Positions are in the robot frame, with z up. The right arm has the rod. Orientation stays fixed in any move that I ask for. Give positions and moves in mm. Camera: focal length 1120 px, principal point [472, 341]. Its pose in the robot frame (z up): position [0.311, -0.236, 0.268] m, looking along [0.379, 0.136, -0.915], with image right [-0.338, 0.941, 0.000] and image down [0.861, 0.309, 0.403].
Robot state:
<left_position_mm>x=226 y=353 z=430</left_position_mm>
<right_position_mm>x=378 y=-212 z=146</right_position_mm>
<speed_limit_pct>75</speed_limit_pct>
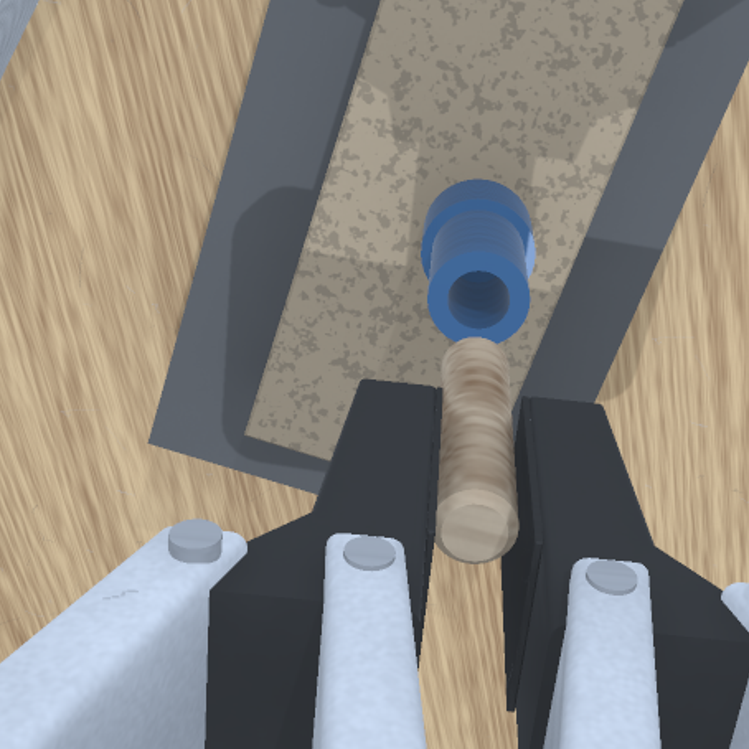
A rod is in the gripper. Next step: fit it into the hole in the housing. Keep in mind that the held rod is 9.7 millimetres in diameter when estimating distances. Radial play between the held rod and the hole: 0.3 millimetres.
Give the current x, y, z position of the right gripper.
x=378 y=-212 z=146
